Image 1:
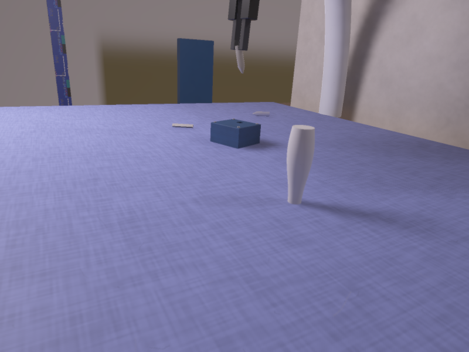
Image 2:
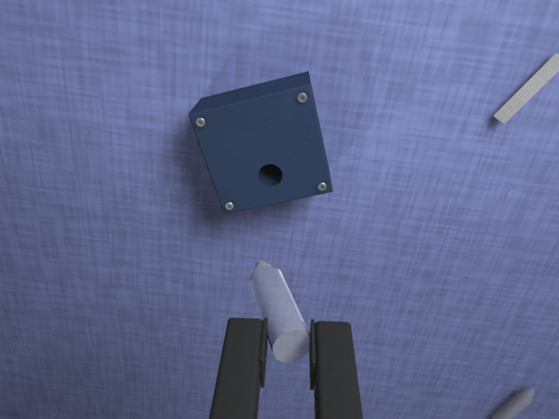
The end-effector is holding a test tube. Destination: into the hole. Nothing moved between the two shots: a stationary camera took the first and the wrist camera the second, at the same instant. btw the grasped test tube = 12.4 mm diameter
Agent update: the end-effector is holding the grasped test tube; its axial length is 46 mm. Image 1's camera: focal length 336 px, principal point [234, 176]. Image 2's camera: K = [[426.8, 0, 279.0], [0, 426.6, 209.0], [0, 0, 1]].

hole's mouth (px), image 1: [240, 122]
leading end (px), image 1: [242, 72]
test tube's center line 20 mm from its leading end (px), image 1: [240, 61]
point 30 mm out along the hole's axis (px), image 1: [241, 106]
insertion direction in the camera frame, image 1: [-0.05, 0.94, 0.34]
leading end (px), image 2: [259, 263]
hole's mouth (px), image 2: [270, 175]
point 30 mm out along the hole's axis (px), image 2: [267, 199]
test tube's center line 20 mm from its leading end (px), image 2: [271, 294]
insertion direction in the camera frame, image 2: [0.04, -0.48, 0.88]
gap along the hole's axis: 87.8 mm
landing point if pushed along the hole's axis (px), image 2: [271, 173]
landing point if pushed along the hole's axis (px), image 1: [239, 122]

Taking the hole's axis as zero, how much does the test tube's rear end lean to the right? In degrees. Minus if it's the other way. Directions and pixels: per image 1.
-12

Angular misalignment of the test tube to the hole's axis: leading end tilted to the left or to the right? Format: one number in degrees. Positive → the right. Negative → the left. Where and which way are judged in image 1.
12

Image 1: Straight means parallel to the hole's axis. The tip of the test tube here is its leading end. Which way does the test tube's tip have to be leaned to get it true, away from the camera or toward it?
Away
